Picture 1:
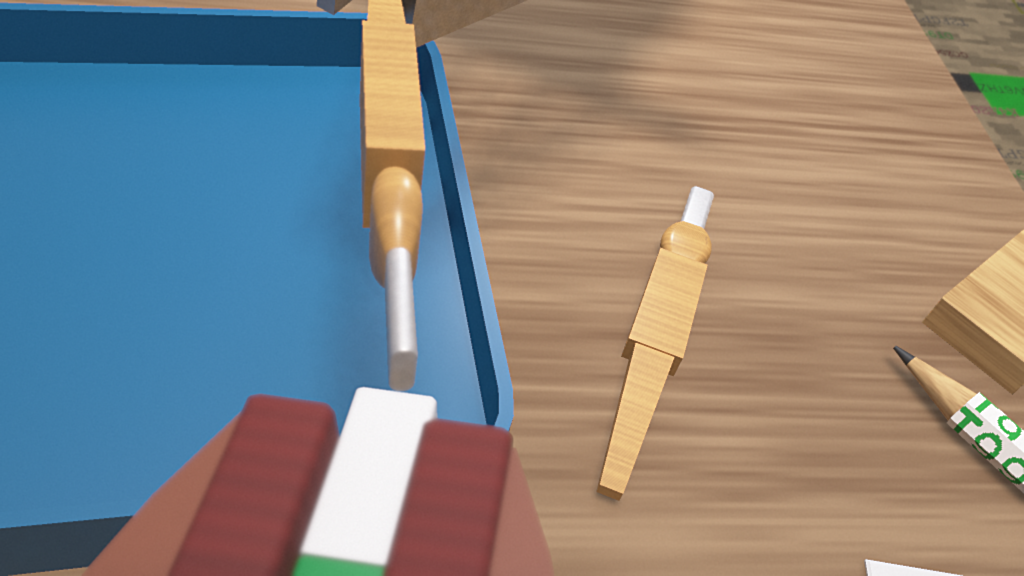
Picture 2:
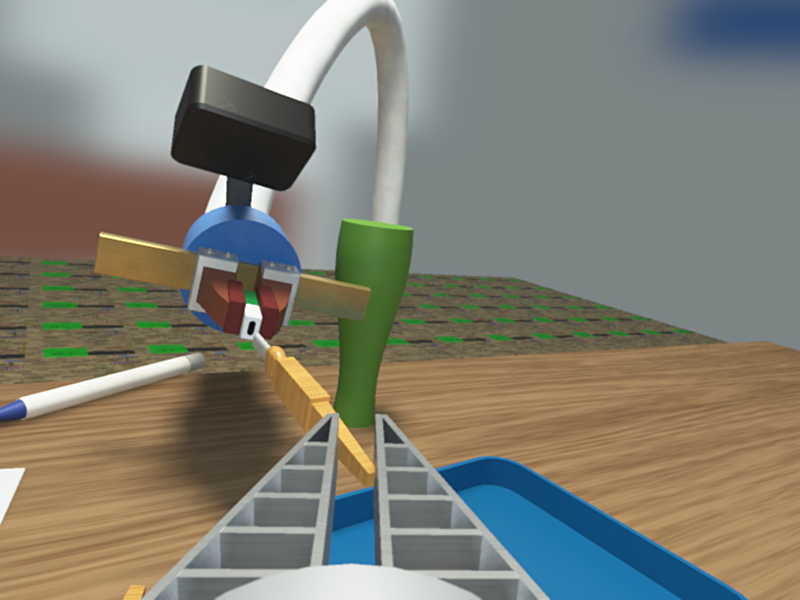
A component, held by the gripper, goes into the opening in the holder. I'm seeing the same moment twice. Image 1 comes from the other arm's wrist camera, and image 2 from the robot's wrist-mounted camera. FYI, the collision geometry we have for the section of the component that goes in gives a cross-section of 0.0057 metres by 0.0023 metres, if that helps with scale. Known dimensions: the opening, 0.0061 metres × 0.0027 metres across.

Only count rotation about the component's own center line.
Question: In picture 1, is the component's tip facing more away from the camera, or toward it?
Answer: Toward
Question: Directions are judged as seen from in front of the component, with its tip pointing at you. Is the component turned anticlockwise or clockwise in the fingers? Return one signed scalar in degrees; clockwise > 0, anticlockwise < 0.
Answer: -9
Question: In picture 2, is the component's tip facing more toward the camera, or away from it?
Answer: Away
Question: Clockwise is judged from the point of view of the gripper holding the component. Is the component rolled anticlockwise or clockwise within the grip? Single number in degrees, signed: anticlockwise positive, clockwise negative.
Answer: -9
